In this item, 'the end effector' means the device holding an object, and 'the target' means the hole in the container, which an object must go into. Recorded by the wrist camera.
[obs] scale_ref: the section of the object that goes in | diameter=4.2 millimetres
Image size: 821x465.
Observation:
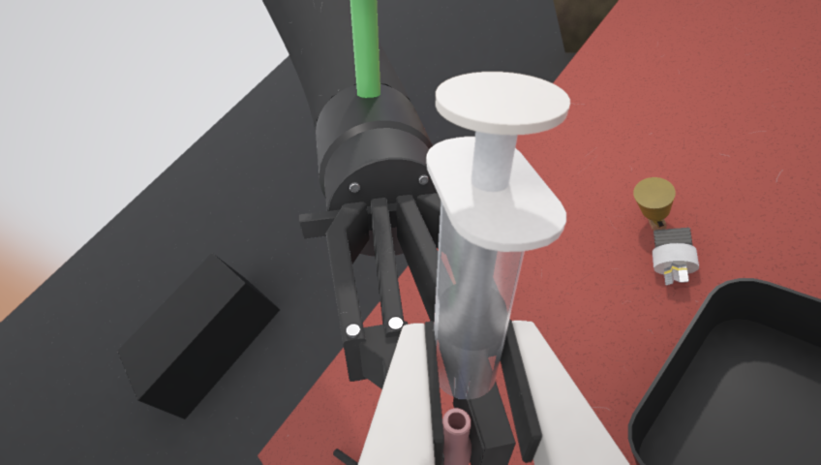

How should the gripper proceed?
It's lined up and straight, so push it straight in.
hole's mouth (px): (456, 420)
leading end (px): (460, 393)
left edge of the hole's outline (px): (447, 418)
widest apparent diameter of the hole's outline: 19 px
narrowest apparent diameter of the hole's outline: 17 px
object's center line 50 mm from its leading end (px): (479, 256)
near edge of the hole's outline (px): (455, 429)
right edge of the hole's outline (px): (466, 422)
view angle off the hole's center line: 27°
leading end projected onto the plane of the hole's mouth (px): (456, 420)
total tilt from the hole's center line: 0°
